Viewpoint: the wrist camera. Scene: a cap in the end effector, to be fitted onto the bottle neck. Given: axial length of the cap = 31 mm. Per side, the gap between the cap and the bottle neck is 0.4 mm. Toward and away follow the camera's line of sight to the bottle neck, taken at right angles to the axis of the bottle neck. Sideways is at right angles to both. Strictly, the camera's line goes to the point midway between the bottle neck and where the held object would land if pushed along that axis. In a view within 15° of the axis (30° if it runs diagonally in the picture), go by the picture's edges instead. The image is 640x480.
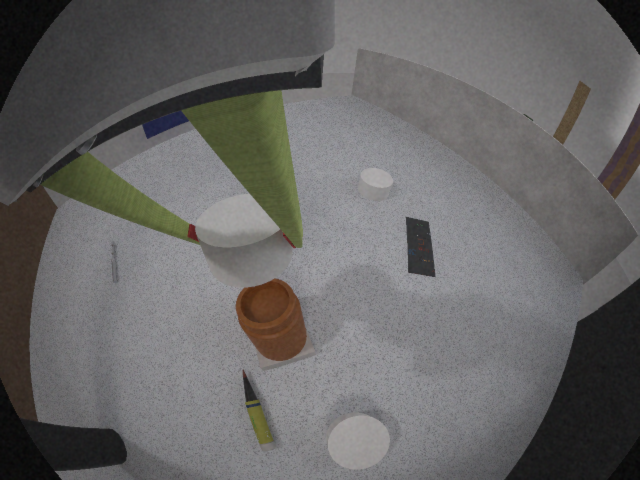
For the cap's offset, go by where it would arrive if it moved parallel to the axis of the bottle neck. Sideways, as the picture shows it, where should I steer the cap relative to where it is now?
Further left

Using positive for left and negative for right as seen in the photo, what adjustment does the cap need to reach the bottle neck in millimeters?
+2 mm

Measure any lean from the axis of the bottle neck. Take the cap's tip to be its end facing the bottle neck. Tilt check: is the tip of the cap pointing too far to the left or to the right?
left

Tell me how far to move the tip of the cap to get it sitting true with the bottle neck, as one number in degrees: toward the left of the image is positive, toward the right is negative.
-4.0°

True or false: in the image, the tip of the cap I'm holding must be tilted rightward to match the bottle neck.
True

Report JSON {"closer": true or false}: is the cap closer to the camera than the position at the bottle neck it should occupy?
{"closer": true}

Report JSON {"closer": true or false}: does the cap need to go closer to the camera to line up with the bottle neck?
{"closer": false}
